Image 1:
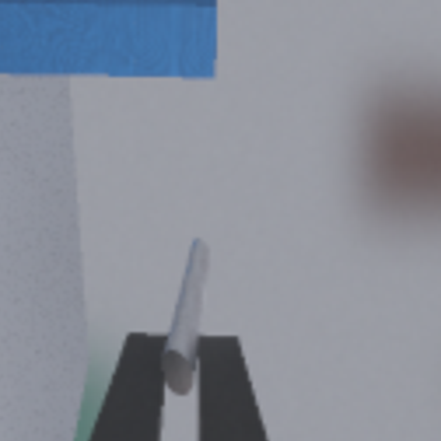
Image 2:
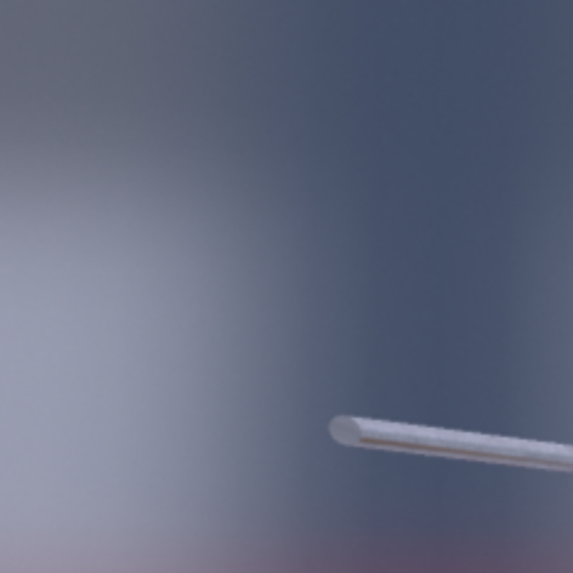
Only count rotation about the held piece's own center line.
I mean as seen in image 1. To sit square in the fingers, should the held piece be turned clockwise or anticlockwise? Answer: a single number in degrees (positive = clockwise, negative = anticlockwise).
19
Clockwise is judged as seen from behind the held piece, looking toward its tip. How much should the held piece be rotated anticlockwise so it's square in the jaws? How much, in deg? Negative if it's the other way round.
-19
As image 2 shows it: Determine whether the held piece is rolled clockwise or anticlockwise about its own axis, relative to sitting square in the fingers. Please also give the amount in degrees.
Clockwise, 19°
